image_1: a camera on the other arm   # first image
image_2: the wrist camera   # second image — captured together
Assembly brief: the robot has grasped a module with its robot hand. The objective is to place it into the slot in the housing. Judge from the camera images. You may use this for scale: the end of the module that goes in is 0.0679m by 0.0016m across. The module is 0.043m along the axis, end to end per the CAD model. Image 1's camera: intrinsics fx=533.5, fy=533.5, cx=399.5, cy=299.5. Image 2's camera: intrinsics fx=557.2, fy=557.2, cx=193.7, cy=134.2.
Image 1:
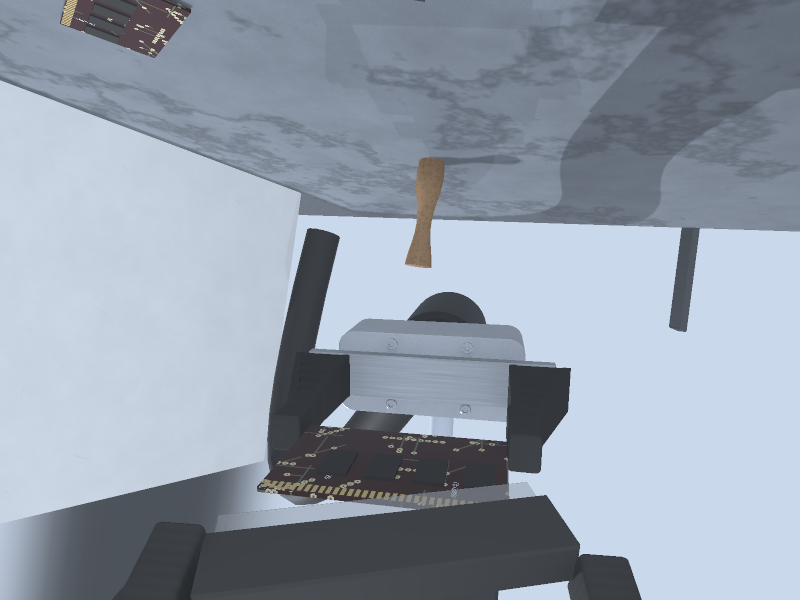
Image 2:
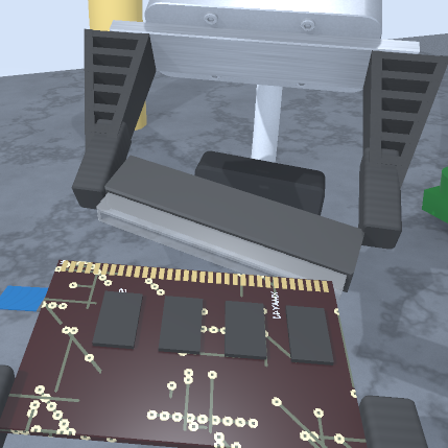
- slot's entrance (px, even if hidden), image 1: [380, 507]
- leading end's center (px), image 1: [377, 502]
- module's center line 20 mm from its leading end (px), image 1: [392, 467]
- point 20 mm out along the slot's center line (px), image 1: [369, 458]
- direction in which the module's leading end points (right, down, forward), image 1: [-0.18, 0.16, -0.97]
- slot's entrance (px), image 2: [209, 255]
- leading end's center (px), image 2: [194, 272]
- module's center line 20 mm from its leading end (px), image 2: [189, 338]
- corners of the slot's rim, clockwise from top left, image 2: [100, 212], [334, 297], [332, 304], [101, 219]
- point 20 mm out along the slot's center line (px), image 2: [178, 313]
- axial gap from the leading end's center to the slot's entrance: 13.0 mm
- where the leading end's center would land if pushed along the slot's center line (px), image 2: [214, 235]
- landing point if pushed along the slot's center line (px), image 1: [385, 537]

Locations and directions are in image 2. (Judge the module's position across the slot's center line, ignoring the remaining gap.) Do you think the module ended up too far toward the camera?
Yes

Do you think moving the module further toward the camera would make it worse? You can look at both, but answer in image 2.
Yes

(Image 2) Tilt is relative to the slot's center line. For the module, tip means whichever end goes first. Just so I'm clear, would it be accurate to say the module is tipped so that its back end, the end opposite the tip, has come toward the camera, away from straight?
Yes

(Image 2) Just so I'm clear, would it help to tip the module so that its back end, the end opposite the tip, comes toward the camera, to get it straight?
No

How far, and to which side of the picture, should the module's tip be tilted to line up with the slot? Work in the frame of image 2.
18° to the right

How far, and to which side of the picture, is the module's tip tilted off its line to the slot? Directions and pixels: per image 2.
18° to the left

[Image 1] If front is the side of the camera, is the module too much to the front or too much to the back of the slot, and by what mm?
Too much to the back, 9.0 mm.

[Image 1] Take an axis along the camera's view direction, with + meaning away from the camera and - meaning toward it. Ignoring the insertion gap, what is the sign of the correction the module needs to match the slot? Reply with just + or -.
-
